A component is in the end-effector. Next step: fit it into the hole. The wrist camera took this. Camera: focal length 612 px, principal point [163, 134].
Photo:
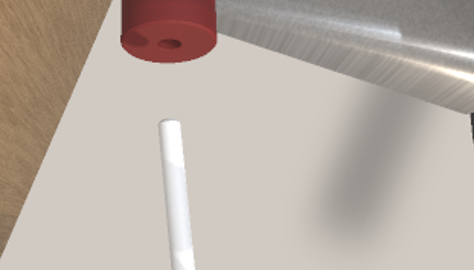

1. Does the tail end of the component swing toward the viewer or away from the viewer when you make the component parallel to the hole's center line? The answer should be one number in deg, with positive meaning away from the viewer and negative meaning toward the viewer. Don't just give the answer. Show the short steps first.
Leading end at [168, 119]
20 mm back along its center line: [179, 227]
If it were straight, that would be at [170, 227]
The difference has a component of 1.2 px away from the viewer
At about 0.82 px/mm, that's 1.2 / 0.82 = 1.5 mm
Its tail end leans asin(1.5 / 20) = 4° that way, so its leading end points toward the viewer
=> -4
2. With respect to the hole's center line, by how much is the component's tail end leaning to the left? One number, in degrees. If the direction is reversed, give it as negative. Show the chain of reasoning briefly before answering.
Leading end at [168, 119]
20 mm back along its center line: [179, 227]
If it were straight, that would be at [170, 227]
The difference has a component of 8.9 px to the right
At about 5.63 px/mm, that's 8.9 / 5.63 = 1.6 mm
Its tail end leans asin(1.6 / 20) = 5° that way, so its leading end points to the left
=> -5
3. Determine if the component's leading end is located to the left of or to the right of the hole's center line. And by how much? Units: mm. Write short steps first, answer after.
Leading end at [168, 119], hole at [168, 44]
Gap along the axis ≈ 12.0 mm
Pushed straight in, it lands at [167, 60]
Its miss has a component of 1.5 px to the left
Scale that way ≈ 5.36 px/mm
Offset = 1.5 / 5.36 = 0.3 mm
=> left, 0.3 mm
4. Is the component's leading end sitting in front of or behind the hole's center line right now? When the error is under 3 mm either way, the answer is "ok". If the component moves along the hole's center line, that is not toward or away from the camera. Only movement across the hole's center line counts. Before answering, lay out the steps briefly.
Leading end at [168, 119], hole at [168, 44]
Gap along the axis ≈ 12.0 mm
Pushed straight in, it lands at [167, 60]
Its miss has a component of 15.6 px away from the viewer
Scale that way ≈ 2.25 px/mm
Offset = 15.6 / 2.25 = 6.9 mm
=> behind
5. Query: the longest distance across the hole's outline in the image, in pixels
24 px
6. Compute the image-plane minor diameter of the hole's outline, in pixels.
10 px
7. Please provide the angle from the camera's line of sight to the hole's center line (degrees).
65°
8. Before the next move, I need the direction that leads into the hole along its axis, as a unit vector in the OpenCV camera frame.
[-0.01, -0.96, 0.29]
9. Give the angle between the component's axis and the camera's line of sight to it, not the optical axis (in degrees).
76°
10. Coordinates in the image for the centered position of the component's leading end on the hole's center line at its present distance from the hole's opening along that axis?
[169, 107]
